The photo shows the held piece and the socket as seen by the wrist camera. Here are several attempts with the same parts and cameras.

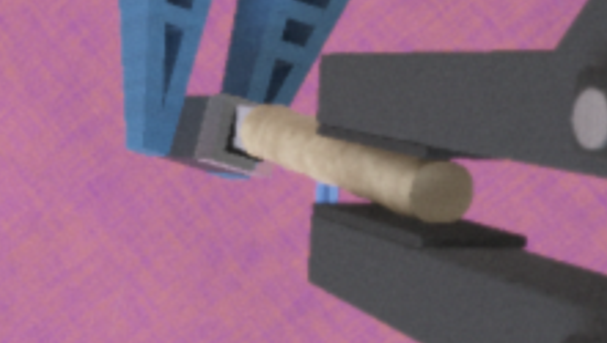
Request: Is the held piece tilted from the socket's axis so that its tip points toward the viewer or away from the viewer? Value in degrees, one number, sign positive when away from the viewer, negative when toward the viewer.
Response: -2
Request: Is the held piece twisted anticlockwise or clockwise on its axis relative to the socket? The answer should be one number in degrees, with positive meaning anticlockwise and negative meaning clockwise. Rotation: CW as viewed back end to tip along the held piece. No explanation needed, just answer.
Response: 14

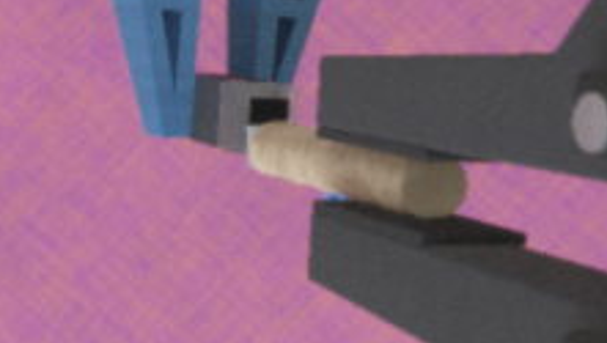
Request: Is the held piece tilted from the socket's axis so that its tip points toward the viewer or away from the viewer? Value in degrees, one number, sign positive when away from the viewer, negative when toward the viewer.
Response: 3
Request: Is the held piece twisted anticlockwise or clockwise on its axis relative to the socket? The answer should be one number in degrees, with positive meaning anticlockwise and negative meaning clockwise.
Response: 6
